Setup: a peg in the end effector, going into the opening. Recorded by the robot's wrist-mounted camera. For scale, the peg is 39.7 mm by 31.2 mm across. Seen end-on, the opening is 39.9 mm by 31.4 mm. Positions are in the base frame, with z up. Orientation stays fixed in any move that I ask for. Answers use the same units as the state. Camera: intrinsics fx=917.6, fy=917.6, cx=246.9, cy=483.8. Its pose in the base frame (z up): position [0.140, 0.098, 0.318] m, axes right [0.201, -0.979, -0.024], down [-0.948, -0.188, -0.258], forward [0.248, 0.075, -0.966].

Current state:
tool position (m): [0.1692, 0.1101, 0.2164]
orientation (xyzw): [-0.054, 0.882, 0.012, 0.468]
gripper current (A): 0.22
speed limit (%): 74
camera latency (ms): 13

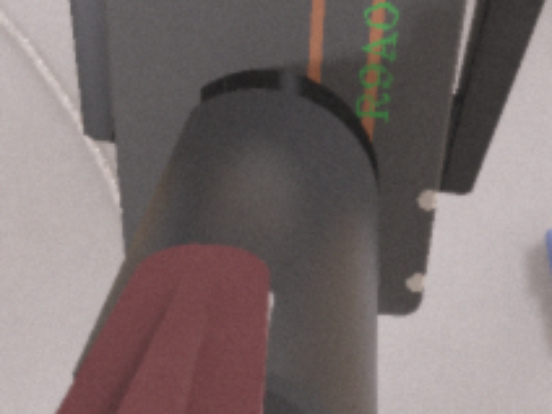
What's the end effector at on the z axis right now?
0.2164 m

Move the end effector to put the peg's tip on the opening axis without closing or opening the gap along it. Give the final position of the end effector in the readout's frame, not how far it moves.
[0.1692, 0.1101, 0.2164]

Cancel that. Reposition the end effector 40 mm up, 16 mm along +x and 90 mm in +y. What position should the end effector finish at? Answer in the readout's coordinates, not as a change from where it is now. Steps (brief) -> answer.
Now at [0.1692, 0.1101, 0.2164]
Move by [0.0160, 0.0900, 0.0400]
x: 0.1692 + 0.0160 = 0.1852
y: 0.1101 + 0.0900 = 0.2001
z: 0.2164 + 0.0400 = 0.2564
=> [0.1852, 0.2001, 0.2564]
